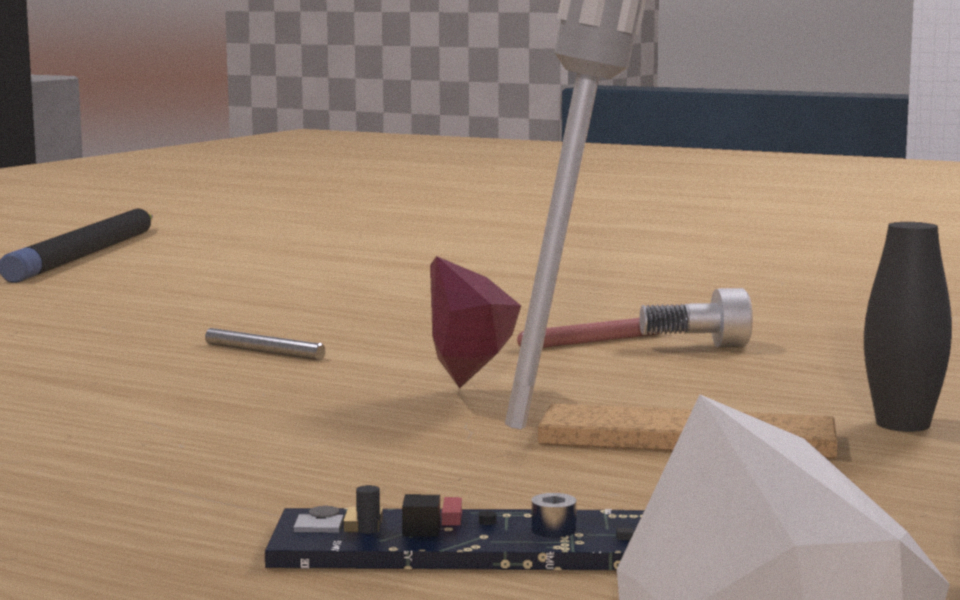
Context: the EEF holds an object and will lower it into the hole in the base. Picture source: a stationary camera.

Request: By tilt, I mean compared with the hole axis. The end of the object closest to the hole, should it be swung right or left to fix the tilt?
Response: It should be swung right.

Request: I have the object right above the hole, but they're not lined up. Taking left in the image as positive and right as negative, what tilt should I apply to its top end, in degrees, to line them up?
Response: 11°

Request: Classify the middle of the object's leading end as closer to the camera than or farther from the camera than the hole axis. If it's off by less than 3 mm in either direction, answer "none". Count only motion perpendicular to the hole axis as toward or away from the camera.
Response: Farther

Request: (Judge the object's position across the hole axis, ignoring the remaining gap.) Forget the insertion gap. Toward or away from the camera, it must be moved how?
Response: Toward the camera

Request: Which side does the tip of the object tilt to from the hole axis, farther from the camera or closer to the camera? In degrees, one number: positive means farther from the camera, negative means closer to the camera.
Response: -1

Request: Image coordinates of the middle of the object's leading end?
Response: (514, 426)

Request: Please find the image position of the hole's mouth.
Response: (553, 499)

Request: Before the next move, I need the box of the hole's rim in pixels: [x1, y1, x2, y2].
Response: [542, 496, 565, 503]

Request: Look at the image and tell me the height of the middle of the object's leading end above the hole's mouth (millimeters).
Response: 10.9 mm

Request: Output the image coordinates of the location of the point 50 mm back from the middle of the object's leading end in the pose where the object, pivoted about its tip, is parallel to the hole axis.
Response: (515, 198)

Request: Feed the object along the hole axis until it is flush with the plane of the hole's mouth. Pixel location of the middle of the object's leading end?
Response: (514, 474)

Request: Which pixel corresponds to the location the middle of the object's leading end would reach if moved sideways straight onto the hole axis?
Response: (554, 449)
